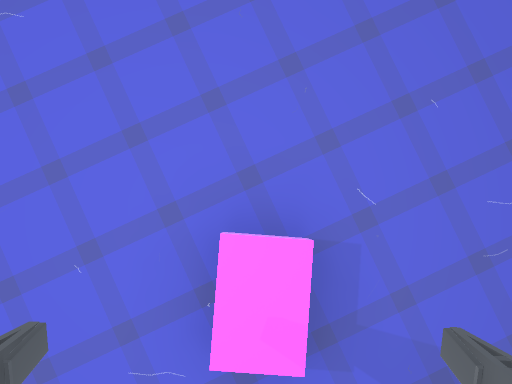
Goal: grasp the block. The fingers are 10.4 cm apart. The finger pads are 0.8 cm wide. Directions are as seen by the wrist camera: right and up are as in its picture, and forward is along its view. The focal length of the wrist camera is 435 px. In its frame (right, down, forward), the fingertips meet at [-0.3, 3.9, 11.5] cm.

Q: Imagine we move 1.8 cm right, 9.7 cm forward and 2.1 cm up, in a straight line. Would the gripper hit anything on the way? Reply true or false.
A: true
